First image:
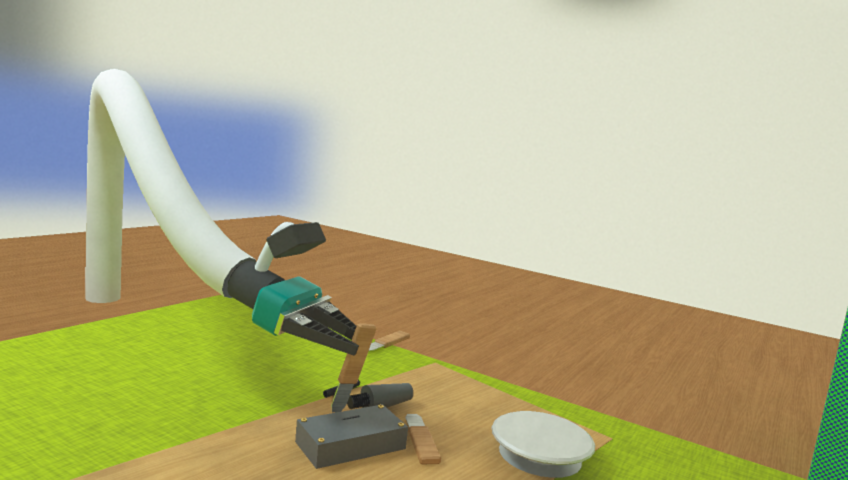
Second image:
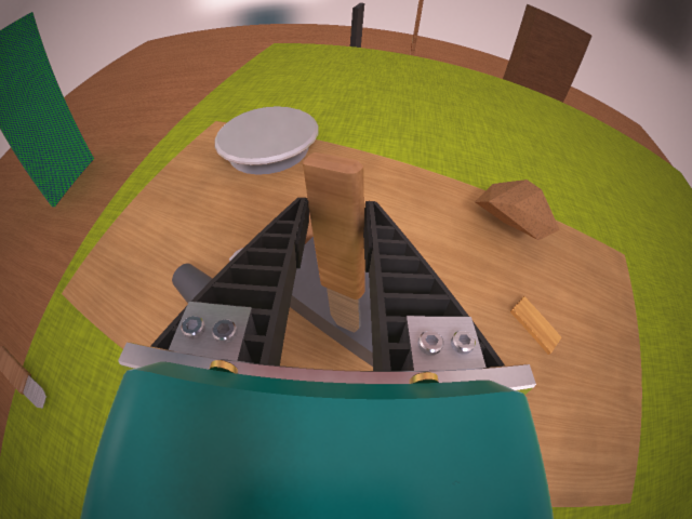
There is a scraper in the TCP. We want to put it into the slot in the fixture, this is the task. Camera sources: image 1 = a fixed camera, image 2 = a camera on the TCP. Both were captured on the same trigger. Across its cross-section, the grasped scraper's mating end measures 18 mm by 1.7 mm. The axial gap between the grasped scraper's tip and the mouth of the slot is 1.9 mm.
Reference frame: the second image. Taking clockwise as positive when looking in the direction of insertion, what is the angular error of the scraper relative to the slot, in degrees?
-5.6°
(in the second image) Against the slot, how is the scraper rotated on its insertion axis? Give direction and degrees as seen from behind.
Anticlockwise 5.6°
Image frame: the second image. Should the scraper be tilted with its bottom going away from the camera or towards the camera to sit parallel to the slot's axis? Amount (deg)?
away, 12.1 degrees
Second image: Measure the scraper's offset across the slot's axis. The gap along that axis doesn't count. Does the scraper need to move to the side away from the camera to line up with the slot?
Yes
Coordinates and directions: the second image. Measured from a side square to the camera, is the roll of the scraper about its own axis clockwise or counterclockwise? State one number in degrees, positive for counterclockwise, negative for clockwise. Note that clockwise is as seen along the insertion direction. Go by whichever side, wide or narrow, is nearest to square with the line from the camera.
-34.8
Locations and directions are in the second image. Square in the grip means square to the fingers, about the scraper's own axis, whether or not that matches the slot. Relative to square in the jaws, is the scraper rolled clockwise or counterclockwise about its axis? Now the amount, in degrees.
clockwise, 29.6 degrees
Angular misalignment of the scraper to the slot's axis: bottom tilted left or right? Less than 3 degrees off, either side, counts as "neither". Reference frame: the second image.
right
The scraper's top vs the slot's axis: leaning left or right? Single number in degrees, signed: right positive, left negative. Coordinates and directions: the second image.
-7.2
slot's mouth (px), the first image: (350,417)
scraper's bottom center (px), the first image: (336,412)
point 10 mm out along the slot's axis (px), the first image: (351,408)
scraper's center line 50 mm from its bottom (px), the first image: (351,369)
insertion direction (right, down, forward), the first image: [-0.10, 0.98, 0.18]
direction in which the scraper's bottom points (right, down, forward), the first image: [-0.34, 0.93, 0.15]
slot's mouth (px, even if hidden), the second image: (344,302)
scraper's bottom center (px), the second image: (346,328)
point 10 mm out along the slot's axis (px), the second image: (345,295)
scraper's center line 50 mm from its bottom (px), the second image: (340,265)
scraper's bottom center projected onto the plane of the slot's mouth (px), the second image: (345,329)
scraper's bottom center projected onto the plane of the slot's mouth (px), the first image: (336,413)
